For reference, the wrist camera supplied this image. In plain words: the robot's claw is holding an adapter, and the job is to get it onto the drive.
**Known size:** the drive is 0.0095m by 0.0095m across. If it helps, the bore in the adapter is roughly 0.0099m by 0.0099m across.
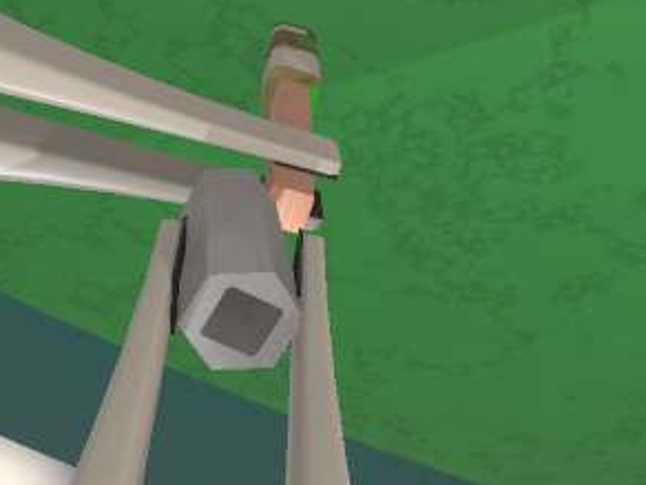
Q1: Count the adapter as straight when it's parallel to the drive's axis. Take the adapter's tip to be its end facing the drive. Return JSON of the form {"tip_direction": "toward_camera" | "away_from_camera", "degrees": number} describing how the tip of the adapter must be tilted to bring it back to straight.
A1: {"tip_direction": "toward_camera", "degrees": 4}
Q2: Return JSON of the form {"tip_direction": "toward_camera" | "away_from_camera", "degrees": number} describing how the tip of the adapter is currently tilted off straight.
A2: {"tip_direction": "away_from_camera", "degrees": 4}
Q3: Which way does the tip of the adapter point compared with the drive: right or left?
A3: Left
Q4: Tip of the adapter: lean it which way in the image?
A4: Right
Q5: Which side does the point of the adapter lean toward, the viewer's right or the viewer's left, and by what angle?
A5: The viewer's left, 7°
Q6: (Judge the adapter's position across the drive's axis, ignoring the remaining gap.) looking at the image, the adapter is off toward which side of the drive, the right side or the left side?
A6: the left side
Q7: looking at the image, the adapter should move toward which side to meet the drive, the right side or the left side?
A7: the right side
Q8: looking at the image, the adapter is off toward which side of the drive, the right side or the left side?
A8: the left side
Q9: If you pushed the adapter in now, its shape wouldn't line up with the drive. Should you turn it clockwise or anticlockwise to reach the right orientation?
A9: Turn it anticlockwise.
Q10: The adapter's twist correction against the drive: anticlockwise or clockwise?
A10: The twist correction is anticlockwise.
